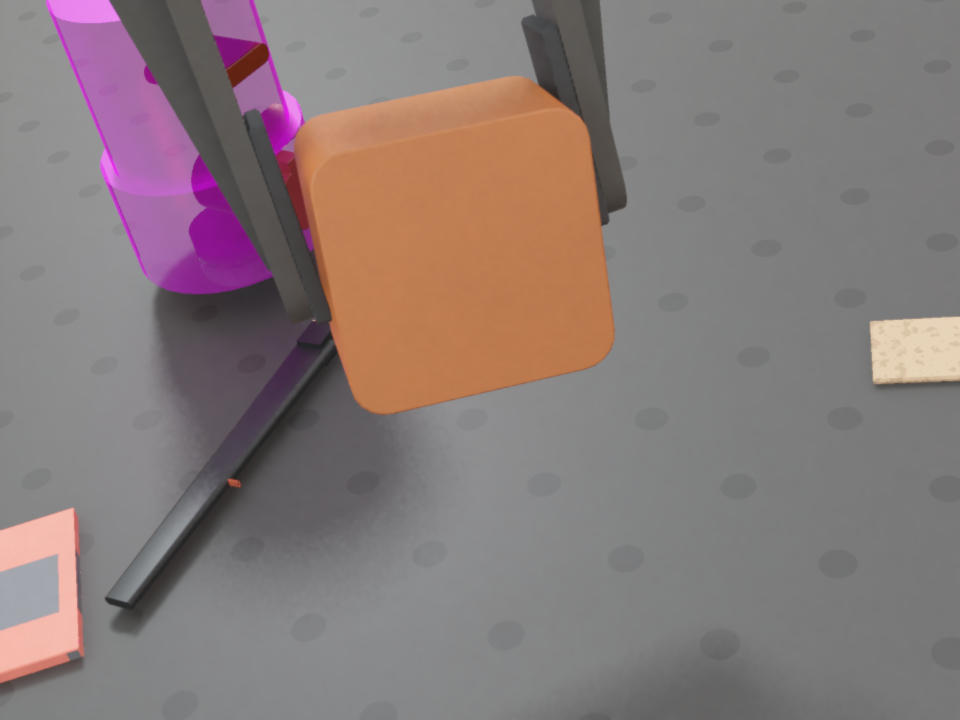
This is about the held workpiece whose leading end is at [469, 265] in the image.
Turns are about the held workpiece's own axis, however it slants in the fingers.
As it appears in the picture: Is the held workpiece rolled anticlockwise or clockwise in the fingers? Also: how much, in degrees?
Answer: 7 degrees clockwise

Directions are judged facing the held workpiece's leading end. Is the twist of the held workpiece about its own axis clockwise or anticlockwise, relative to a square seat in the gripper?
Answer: clockwise

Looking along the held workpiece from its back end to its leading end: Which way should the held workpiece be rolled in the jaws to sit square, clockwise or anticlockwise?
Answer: clockwise

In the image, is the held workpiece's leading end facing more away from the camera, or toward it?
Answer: toward

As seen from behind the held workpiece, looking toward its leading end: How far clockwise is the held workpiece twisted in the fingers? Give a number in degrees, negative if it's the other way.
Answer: -7
